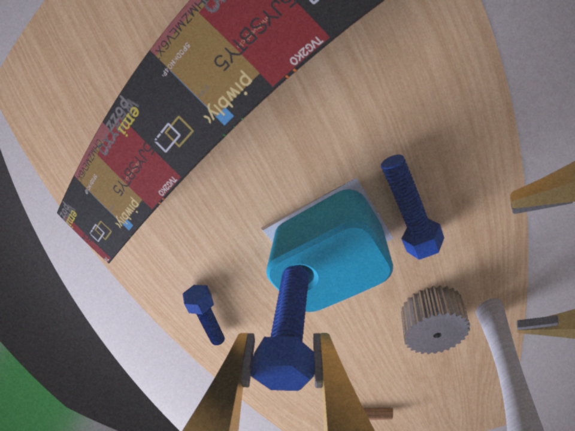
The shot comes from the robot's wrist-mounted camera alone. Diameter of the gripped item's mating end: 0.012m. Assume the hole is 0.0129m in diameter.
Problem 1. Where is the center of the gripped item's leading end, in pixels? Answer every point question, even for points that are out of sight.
(295, 275)

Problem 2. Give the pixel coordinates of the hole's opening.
(300, 278)

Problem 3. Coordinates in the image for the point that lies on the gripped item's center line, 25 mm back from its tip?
(289, 317)

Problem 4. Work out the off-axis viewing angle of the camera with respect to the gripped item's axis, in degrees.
41.1

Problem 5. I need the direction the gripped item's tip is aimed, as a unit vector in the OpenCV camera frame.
[0.11, -0.50, 0.86]

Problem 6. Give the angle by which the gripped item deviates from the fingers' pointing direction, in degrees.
5.4

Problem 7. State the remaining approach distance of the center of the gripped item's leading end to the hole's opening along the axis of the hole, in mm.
3.8 mm

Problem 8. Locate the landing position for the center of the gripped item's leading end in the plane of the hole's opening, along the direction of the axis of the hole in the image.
(296, 269)

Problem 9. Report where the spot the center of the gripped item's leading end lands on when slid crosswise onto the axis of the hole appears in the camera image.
(299, 283)

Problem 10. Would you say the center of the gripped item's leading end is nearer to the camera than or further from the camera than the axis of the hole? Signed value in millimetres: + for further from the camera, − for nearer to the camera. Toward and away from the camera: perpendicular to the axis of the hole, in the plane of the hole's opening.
-4.8
